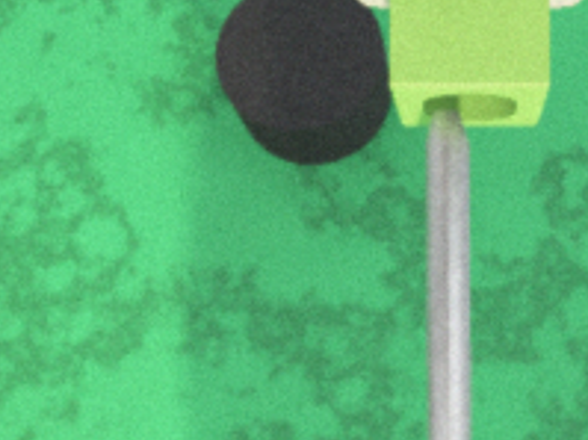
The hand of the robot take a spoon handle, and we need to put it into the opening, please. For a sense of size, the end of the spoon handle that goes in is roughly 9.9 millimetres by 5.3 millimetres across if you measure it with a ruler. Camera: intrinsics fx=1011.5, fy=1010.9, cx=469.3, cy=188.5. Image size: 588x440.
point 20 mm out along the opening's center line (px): (469, 269)
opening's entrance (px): (469, 108)
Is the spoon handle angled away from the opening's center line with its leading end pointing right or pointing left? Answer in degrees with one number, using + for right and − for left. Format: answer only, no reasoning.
-0.5
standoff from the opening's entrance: 1 mm
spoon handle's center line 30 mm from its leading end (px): (448, 358)
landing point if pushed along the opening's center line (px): (446, 105)
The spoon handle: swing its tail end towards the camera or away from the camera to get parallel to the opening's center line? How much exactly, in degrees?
towards, 6.7°
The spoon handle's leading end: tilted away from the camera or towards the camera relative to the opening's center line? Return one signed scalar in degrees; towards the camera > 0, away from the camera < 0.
+6.7
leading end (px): (446, 112)
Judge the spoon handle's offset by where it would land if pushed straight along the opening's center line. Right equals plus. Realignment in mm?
3 mm
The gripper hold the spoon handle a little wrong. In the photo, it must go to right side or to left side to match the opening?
Right side
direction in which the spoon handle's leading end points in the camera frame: [-0.01, -1.00, 0.02]
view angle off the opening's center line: 77.7°
